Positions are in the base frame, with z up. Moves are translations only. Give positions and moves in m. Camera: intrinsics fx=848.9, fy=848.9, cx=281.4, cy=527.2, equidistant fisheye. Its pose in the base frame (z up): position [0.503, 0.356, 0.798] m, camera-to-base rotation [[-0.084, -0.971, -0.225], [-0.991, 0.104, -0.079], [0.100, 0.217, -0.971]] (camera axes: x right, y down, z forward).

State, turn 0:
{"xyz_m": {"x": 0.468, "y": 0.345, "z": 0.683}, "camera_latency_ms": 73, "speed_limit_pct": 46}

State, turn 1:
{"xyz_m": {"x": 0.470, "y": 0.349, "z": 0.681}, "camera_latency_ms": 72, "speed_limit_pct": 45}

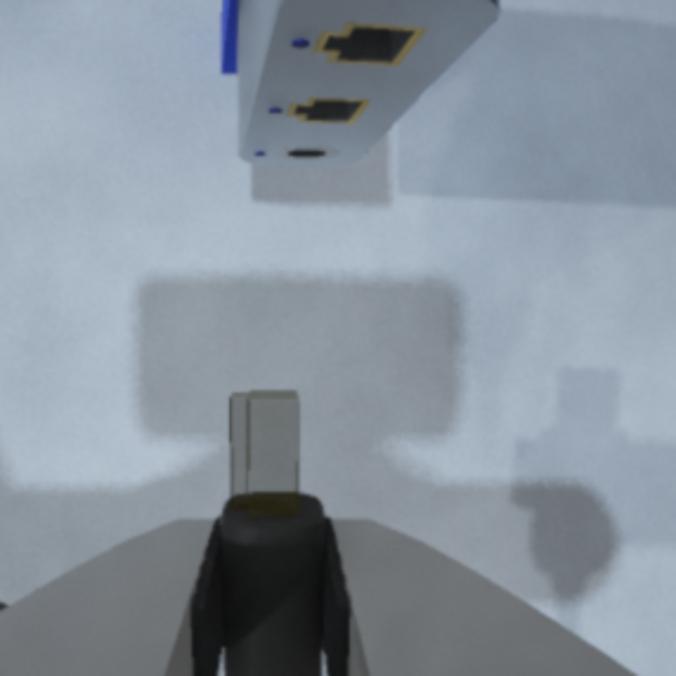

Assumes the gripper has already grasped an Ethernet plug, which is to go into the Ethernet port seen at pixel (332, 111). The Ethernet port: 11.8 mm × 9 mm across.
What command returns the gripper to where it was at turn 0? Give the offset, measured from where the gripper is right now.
{"x": -0.002, "y": -0.004, "z": 0.002}
